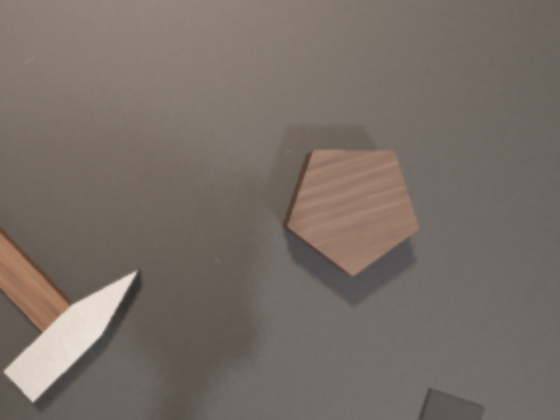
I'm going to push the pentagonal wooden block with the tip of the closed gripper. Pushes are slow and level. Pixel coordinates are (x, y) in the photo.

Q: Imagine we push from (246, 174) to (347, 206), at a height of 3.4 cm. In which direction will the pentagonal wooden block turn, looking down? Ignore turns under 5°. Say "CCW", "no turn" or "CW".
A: no turn
